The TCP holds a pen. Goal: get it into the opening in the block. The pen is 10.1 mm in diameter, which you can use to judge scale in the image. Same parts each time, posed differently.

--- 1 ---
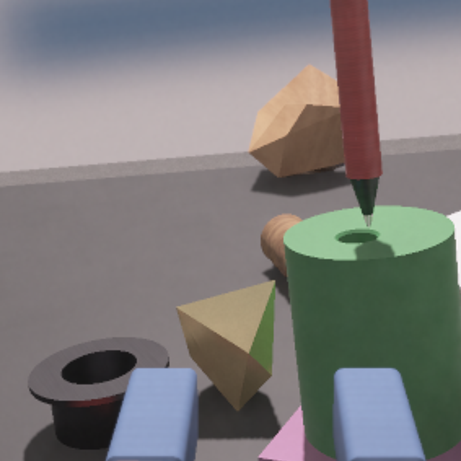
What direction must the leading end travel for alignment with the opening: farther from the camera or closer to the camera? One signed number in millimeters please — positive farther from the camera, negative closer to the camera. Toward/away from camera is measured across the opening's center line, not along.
0
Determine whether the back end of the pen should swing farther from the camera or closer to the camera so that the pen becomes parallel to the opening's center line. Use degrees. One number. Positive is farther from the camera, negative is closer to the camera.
0
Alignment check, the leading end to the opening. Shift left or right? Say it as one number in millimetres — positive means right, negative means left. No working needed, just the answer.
-3
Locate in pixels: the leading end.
(368, 226)
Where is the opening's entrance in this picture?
(357, 236)
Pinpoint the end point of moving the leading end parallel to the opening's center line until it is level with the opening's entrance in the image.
(369, 235)

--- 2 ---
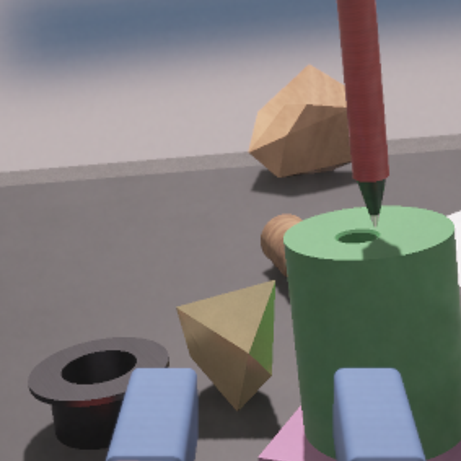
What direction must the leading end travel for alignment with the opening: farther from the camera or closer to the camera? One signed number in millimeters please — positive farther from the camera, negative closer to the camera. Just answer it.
1
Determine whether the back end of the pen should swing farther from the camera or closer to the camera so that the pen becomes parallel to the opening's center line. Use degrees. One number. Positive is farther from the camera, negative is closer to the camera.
5
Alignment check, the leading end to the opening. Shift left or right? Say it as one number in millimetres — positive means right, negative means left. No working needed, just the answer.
-5
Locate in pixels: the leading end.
(375, 226)
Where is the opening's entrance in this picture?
(357, 236)
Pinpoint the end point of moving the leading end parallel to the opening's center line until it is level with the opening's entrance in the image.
(376, 235)

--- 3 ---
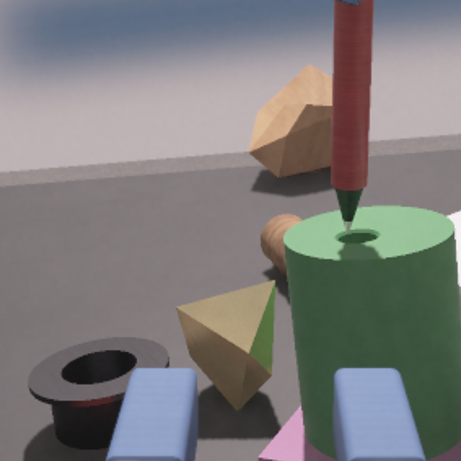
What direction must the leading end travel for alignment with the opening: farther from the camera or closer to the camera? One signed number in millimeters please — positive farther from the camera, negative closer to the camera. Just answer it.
-1
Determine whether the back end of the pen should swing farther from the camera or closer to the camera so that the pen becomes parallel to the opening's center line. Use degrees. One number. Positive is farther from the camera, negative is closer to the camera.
11
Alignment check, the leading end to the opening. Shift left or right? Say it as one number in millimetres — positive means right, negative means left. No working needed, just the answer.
3
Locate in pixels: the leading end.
(347, 231)
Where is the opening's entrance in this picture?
(357, 236)
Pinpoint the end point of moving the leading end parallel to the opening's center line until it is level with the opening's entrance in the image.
(348, 236)

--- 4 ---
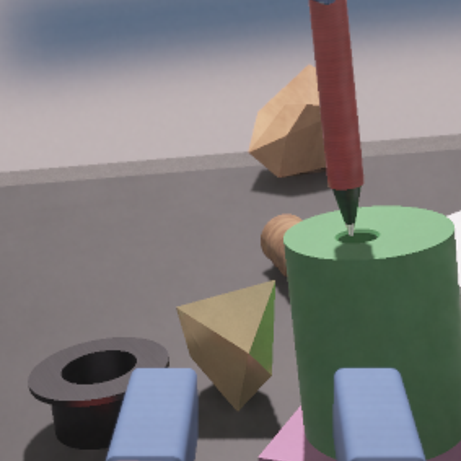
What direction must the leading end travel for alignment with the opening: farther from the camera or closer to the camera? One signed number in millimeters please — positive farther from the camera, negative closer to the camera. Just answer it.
0
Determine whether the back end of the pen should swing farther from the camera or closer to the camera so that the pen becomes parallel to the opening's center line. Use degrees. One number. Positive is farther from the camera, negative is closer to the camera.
1
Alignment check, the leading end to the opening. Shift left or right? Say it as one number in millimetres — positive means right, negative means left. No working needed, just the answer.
2
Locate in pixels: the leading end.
(351, 235)
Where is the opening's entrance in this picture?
(357, 236)
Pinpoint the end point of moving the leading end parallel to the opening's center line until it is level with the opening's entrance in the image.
(351, 236)

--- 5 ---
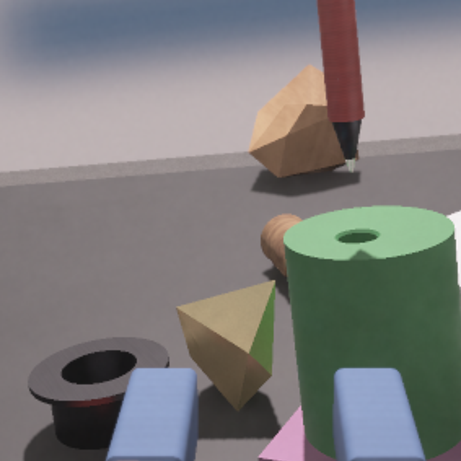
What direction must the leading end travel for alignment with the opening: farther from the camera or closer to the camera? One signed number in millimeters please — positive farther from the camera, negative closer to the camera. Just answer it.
0
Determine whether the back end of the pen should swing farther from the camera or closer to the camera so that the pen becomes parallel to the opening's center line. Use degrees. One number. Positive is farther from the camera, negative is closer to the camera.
0
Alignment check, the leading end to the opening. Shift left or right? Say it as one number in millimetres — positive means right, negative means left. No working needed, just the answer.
0
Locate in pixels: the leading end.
(351, 171)
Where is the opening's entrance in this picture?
(357, 236)
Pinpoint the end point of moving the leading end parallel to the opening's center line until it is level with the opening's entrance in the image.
(357, 236)

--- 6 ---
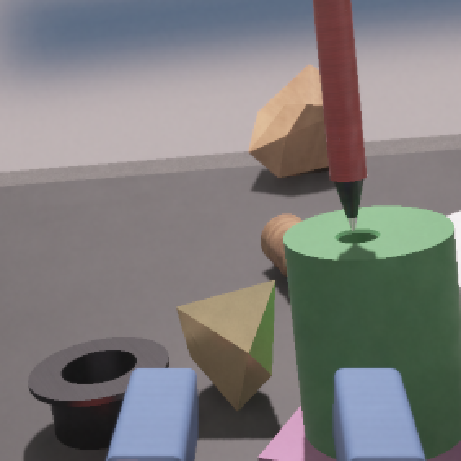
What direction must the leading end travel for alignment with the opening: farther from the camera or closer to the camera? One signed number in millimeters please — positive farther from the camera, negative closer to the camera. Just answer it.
5
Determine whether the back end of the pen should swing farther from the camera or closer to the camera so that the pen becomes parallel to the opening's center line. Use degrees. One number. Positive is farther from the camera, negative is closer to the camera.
0
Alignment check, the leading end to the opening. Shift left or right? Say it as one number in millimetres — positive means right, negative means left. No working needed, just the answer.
1
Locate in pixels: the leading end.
(353, 230)
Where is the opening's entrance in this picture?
(357, 236)
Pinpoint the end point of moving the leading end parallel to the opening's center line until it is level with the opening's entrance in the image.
(354, 241)

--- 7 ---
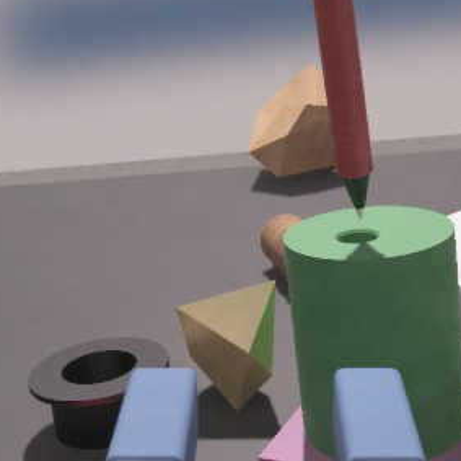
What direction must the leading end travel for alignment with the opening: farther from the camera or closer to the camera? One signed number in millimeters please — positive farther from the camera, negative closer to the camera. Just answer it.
2
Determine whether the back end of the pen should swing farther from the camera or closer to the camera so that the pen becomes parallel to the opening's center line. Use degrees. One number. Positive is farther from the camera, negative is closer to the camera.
12
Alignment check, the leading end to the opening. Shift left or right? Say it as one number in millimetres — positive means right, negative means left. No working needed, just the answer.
-1
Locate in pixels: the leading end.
(361, 218)
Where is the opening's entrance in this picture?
(357, 236)
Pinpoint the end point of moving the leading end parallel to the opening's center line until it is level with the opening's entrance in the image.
(362, 237)

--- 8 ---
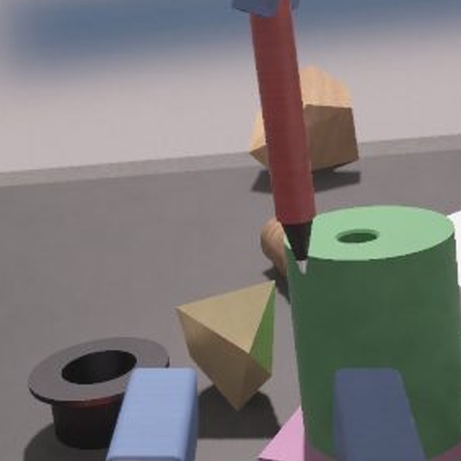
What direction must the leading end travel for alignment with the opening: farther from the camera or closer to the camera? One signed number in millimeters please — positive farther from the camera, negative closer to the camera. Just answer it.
28
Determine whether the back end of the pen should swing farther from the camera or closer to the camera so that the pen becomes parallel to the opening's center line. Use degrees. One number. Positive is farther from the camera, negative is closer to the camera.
4
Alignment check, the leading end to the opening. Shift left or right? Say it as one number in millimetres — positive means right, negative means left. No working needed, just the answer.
15
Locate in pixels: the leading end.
(303, 272)
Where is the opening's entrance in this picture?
(357, 236)
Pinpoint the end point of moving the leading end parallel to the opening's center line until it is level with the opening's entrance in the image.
(303, 275)
